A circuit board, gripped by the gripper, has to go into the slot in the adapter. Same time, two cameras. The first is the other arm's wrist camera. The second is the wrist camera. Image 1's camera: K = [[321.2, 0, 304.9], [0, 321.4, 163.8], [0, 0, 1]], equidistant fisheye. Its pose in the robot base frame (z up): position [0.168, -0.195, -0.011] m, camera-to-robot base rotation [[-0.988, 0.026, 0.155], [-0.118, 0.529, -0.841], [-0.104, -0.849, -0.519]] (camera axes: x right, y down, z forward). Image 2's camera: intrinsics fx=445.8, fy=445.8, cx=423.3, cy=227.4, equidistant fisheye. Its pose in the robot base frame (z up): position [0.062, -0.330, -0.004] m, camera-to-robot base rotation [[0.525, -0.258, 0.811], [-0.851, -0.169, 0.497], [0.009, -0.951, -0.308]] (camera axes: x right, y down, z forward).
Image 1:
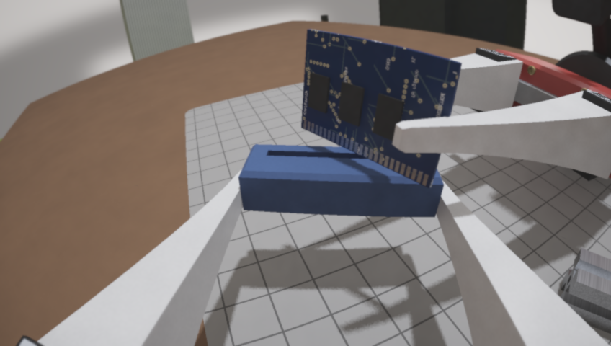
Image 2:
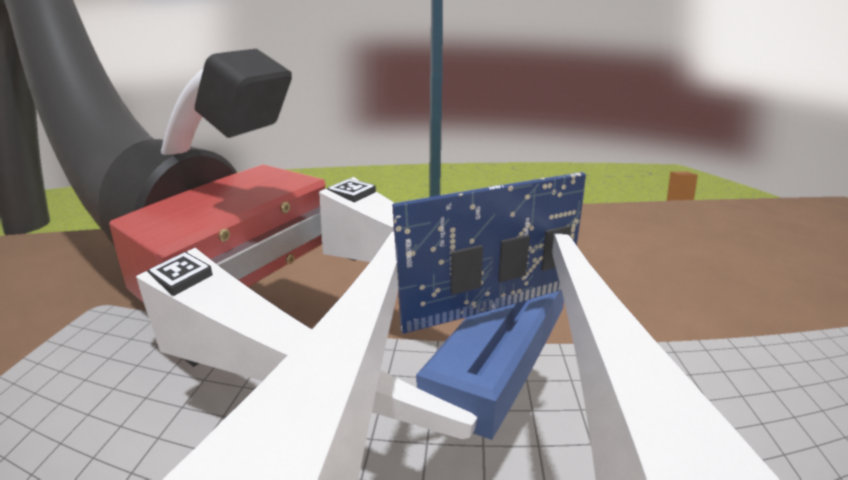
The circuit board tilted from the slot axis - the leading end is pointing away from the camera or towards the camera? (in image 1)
towards
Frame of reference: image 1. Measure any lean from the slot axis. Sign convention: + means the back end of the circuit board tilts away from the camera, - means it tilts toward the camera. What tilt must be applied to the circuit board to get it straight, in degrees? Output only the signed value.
-3.1
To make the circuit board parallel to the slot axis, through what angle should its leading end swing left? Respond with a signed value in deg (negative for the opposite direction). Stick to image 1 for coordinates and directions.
-3.9
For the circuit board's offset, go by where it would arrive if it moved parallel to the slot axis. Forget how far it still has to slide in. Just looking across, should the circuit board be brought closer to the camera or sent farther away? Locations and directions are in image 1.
farther away
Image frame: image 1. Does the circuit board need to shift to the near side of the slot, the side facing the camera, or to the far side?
far
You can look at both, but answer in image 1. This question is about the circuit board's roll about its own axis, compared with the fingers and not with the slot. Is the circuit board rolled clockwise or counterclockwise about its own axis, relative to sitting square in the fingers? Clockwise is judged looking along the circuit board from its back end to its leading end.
counterclockwise
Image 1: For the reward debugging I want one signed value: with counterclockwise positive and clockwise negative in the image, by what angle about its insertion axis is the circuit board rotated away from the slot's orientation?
-40.1°
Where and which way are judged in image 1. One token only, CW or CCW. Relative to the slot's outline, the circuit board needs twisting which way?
CCW
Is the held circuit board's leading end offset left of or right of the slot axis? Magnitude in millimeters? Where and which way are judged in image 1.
4.5 mm right
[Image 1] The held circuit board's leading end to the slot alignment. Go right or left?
left
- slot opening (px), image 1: (345, 155)
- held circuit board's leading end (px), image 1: (359, 153)
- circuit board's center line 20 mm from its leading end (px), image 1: (367, 96)
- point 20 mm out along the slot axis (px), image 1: (348, 102)
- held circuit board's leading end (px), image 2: (492, 308)
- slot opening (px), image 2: (513, 317)
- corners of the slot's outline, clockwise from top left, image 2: (535, 274), (546, 276), (480, 376), (466, 372)
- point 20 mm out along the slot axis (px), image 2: (517, 255)
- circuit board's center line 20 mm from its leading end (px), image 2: (496, 248)
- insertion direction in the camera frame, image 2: [0.04, 0.92, 0.38]
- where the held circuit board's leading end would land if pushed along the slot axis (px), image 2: (491, 320)
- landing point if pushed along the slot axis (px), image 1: (358, 163)
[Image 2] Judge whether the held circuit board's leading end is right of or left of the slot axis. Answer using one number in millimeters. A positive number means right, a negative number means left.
-6.3
